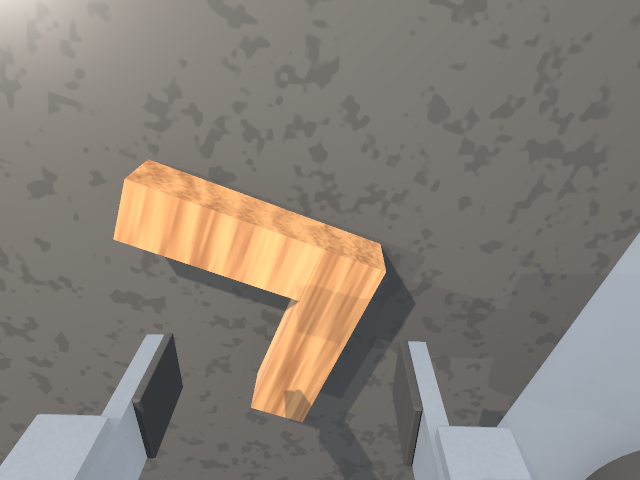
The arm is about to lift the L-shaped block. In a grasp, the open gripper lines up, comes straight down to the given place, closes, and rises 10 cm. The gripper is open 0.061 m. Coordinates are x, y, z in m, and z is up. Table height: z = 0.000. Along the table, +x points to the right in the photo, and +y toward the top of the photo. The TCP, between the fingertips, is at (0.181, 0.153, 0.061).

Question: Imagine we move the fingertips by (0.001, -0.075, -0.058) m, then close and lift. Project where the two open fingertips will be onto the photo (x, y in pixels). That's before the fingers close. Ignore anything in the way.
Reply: (242, 389) and (368, 393)

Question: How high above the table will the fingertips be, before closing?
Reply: 0.003 m

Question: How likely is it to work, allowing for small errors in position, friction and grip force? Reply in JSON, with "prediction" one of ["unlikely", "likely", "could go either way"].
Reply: {"prediction": "likely"}
